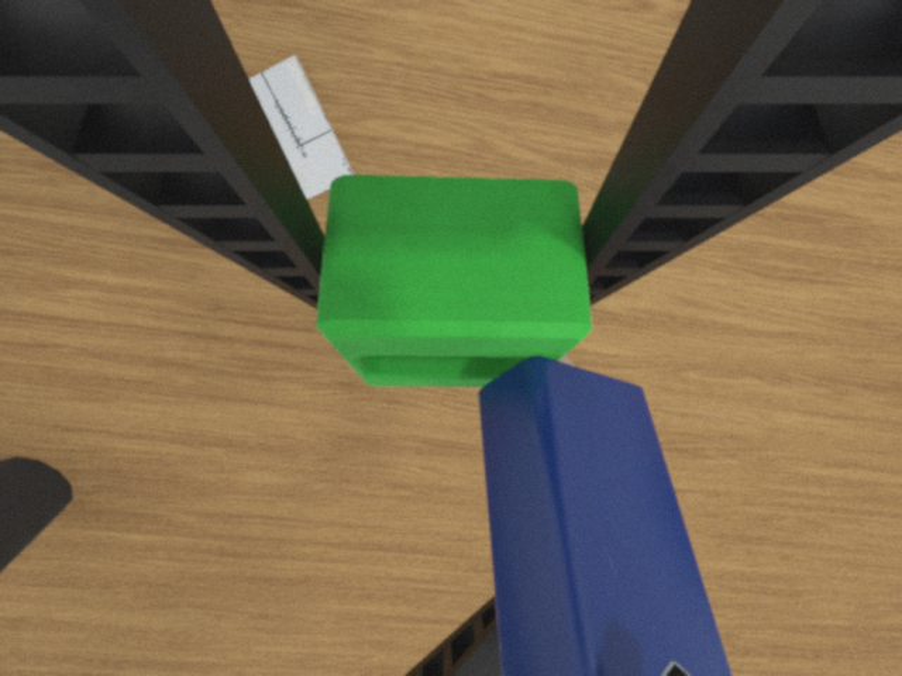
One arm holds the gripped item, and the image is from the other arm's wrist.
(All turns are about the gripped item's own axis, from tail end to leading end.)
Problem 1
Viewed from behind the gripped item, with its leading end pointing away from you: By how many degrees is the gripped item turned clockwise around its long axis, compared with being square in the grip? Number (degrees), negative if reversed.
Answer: 31
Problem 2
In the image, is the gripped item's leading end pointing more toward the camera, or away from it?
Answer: away
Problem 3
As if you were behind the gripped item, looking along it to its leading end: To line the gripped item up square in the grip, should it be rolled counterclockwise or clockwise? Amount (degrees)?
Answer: counterclockwise, 31°
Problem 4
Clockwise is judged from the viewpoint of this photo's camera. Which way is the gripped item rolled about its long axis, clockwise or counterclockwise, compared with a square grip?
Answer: clockwise
